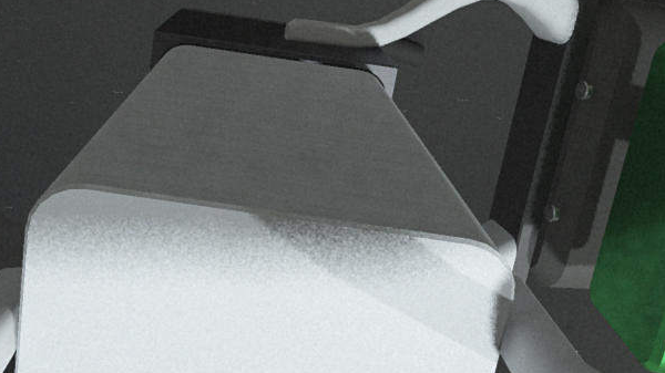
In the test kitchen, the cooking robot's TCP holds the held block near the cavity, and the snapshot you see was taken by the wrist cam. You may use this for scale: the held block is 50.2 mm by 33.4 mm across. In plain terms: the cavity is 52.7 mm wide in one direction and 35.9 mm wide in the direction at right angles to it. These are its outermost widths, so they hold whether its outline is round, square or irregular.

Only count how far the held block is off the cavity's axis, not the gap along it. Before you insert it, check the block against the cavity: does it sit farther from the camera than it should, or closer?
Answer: Closer
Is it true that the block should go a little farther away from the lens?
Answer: Yes
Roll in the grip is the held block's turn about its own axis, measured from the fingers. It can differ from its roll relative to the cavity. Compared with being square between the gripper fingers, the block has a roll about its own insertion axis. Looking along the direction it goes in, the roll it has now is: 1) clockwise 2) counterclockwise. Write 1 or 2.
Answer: 1
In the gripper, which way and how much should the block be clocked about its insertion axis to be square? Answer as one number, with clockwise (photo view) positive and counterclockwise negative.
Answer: -8°
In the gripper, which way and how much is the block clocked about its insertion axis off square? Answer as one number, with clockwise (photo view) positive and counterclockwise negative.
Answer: 8°
